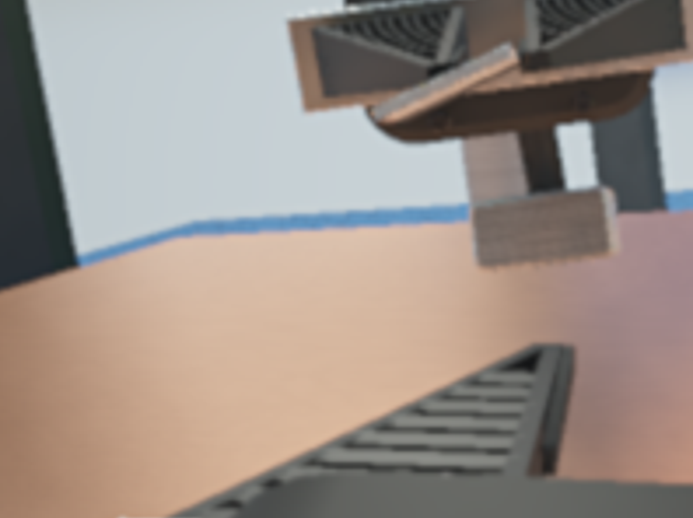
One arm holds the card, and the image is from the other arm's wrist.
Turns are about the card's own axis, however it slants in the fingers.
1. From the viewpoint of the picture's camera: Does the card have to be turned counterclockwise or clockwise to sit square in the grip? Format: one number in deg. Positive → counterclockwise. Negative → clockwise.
-17.5
